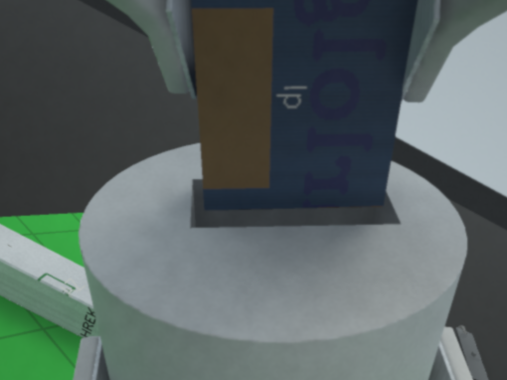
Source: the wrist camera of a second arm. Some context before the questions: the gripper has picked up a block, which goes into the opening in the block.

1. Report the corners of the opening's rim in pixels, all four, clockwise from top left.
[192, 179], [379, 176], [401, 224], [190, 228]
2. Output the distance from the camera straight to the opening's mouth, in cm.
11.7 cm
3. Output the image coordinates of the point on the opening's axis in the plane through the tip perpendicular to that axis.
[291, 195]
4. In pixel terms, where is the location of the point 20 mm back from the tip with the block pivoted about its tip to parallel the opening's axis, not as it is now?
[297, 84]
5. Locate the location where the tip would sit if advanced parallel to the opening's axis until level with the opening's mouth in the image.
[290, 197]
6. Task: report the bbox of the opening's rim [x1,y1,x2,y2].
[190, 176, 401, 228]
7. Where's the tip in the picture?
[290, 192]
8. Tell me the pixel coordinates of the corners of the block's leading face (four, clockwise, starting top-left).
[204, 177], [368, 174], [383, 207], [204, 211]
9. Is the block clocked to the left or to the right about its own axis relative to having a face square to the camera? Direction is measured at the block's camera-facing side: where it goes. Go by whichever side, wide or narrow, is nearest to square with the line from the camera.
Right
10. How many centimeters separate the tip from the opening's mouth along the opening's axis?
0.1 cm
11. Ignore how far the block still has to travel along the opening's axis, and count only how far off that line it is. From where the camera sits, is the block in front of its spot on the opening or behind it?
behind
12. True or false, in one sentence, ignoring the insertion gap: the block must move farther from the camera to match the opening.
False, it must not move farther from the camera.
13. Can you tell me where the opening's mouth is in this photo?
[291, 200]
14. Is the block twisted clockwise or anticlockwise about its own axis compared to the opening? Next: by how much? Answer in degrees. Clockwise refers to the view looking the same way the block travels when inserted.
0.0 degrees
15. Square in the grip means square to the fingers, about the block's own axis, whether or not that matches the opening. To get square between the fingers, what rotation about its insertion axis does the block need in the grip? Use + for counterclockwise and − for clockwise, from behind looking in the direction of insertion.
-6.7°
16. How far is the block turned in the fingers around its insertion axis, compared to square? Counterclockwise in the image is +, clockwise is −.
6.7°
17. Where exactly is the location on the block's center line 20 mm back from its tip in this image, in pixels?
[296, 83]
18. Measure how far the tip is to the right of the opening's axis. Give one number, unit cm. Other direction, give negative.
0.0
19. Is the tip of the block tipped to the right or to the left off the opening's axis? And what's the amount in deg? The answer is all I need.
0.4 degrees right
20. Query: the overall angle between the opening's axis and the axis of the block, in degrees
0.4
